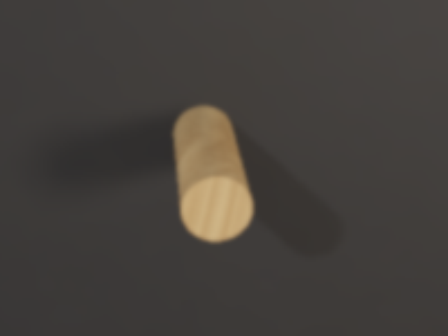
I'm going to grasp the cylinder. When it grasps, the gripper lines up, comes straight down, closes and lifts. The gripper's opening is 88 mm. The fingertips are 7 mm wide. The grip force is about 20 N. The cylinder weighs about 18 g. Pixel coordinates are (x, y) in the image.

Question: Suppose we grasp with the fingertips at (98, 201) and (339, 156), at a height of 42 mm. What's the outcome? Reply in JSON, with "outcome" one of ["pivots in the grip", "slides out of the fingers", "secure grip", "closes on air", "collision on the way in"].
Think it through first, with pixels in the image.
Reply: Way in: clear.
The fingers overlap it by 28 mm from their tips.
Width at the pads: 22 mm
Once gripped, the pads press on it head-on.
Weight: about 18 g
Center of mass: (209, 167), 2 mm horizontally from the middle of where it's gripped
The pads can hold that.
Answer: {"outcome": "secure grip"}
